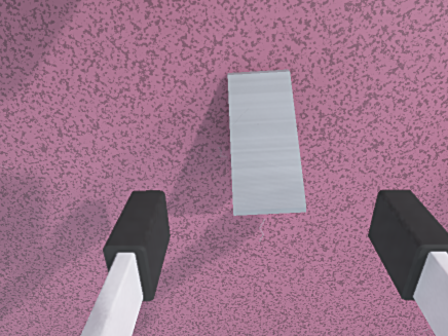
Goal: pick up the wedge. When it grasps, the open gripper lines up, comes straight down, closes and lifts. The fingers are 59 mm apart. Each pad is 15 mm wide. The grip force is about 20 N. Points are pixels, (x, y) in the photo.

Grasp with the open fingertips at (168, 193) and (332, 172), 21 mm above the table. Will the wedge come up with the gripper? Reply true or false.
true
